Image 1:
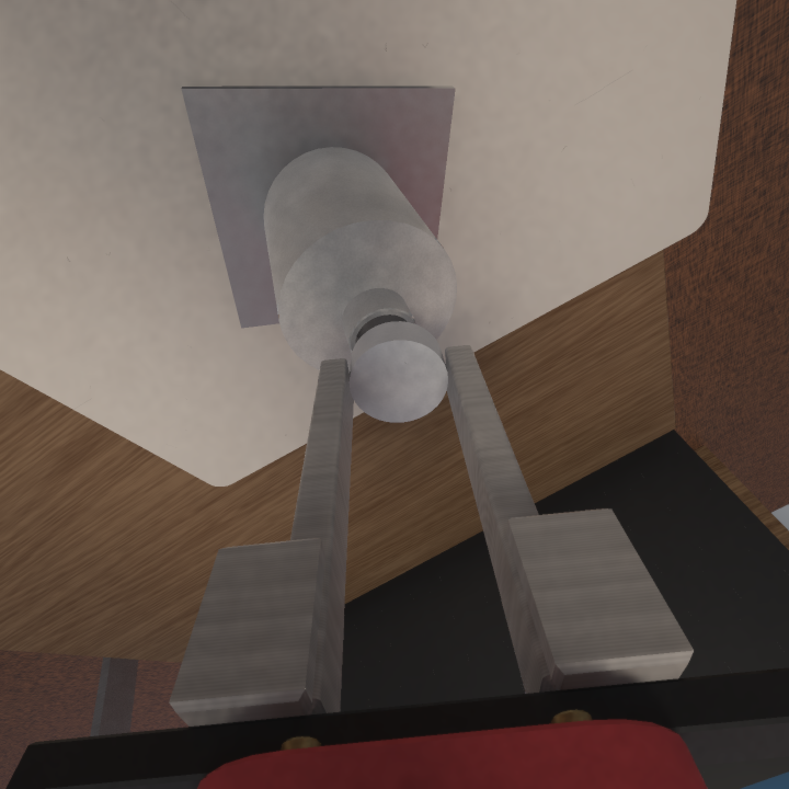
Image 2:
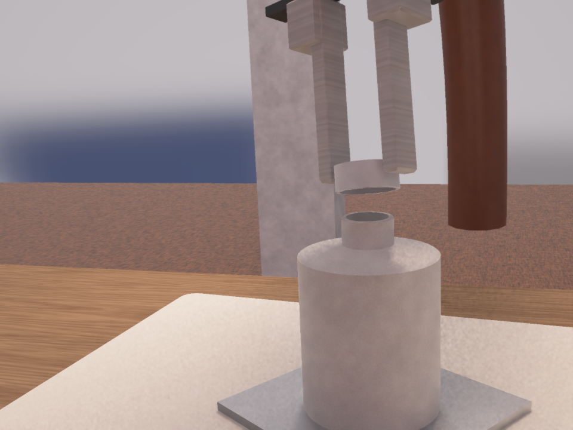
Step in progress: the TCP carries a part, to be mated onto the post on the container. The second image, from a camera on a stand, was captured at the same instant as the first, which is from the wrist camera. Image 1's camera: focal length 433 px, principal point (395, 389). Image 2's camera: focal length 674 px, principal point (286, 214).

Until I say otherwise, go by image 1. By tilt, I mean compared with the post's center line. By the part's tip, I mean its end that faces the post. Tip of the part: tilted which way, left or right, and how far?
9° to the right
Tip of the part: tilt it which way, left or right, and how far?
9° to the left
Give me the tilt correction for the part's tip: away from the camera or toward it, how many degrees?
Toward the camera, 14°
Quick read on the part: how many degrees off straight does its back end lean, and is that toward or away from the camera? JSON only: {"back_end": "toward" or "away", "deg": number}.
{"back_end": "toward", "deg": 14}
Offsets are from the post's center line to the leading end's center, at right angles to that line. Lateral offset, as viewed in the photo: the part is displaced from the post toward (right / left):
Right
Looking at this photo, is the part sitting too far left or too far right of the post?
It's sitting too far right.
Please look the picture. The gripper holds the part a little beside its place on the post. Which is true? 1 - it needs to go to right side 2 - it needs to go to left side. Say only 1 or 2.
2
